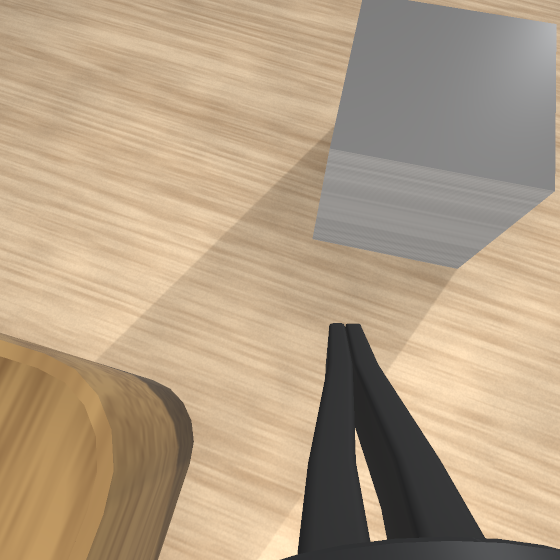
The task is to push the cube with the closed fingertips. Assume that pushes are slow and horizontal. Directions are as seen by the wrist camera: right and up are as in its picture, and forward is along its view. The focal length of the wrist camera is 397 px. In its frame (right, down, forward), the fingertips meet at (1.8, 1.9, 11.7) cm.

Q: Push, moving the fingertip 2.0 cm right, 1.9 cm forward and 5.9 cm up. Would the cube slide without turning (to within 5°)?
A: No

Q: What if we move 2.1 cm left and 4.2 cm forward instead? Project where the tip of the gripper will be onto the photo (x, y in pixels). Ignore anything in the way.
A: (272, 328)

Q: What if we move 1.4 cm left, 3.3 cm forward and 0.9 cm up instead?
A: (292, 306)
